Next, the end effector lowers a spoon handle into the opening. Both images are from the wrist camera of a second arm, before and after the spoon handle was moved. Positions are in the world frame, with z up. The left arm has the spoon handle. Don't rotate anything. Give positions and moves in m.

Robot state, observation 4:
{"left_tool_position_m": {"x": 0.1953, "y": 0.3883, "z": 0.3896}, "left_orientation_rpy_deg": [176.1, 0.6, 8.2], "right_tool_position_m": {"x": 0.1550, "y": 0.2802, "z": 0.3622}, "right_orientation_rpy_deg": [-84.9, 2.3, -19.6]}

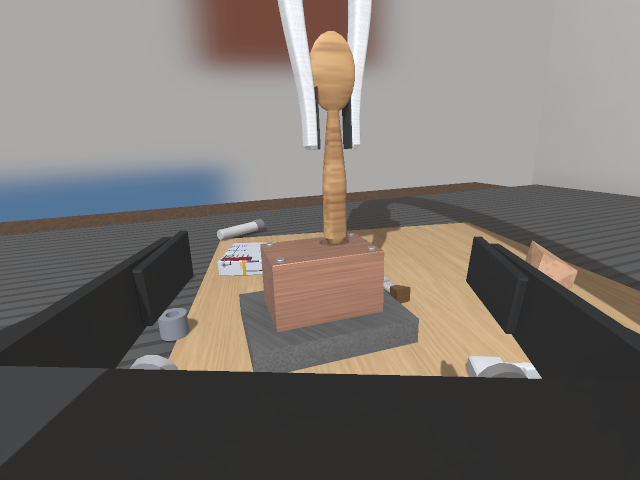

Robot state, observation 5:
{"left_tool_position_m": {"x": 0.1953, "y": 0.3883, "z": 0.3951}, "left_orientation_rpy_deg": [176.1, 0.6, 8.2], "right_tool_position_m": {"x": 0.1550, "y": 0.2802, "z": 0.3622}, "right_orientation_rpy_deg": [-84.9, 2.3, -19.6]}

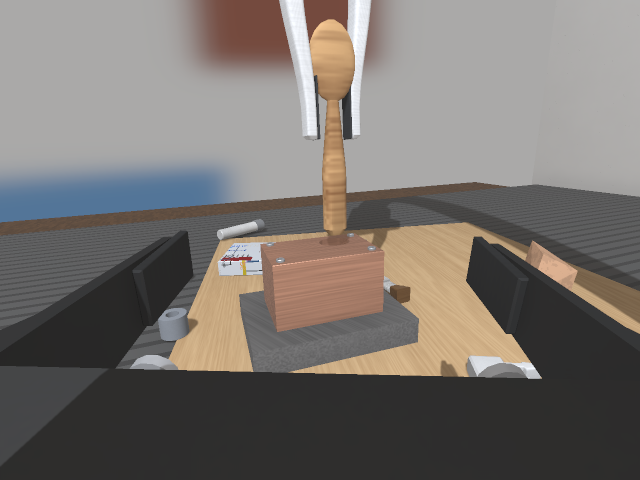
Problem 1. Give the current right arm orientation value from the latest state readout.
[-84.9, 2.3, -19.6]
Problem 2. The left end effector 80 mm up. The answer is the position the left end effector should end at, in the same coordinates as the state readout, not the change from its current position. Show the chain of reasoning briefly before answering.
Now at {"x": 0.1953, "y": 0.3883, "z": 0.3951}
Move by {"x": 0.0000, "y": 0.0000, "z": 0.0800}
x: 0.1953 + 0.0000 = 0.1953
y: 0.3883 + 0.0000 = 0.3883
z: 0.3951 + 0.0800 = 0.4751
So: {"x": 0.1953, "y": 0.3883, "z": 0.4751}
